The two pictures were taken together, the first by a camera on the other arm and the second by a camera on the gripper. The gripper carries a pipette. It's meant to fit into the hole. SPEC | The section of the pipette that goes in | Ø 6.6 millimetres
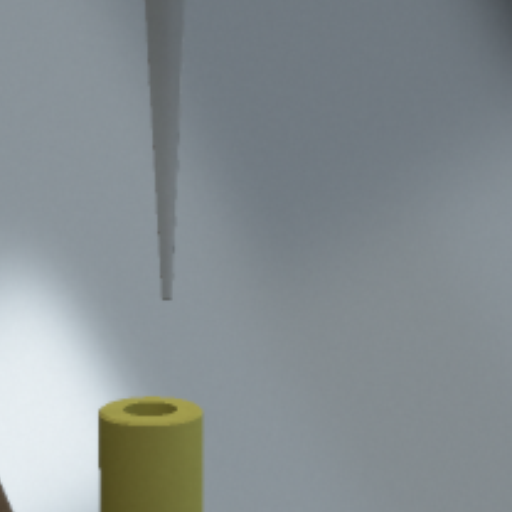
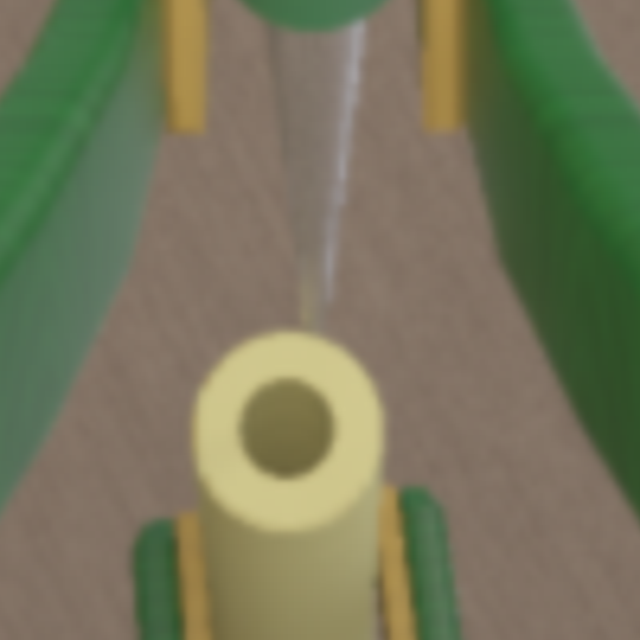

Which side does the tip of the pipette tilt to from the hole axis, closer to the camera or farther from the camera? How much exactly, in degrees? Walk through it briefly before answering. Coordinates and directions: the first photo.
If it were straight, the pipette would be seen about 81° from end-on
It's seen about 81° from end-on
Its rear end leans 81 - 81 = 0°
=> 0°

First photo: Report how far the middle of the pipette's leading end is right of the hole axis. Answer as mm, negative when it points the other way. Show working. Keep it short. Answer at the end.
Tip at (166, 299), hole at (150, 409)
Gap along the axis ≈ 14.3 mm
Pushed straight in, it lands at (167, 405)
Its miss has a component of 17.2 px right
Scale that way ≈ 7.56 px/mm
Offset = 17.2 / 7.56 = 2.3 mm
=> 2.3

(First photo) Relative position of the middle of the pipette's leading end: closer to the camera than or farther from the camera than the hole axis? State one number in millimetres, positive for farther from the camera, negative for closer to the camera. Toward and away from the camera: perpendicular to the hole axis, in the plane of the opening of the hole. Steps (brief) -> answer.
The first photo: tip at (166, 299), hole at (150, 409)
The second photo: tip at (315, 325), hole at (287, 427)
Let g be the gap along the axis, d the offset away from the first photo's camera, and s the offset to the right in the first photo
s ≈ 2.3 mm
In the first photo it looks 14.2 mm out along the axis: 0.97 g + 0.26 d = 14.2
In the second photo it looks 6.3 mm out along the axis: 0.33 g + 0.94 d + 0.07 s = 6.3
Solving: g = 14.2 mm, d = 1.5 mm
=> 1.5
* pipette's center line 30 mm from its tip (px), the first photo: (165, 57)
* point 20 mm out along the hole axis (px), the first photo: (148, 256)
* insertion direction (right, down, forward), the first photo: [0.01, 0.97, 0.23]
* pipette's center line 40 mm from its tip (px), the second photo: (314, 57)
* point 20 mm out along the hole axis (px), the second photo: (284, 319)
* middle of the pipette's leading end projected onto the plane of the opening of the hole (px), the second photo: (315, 402)
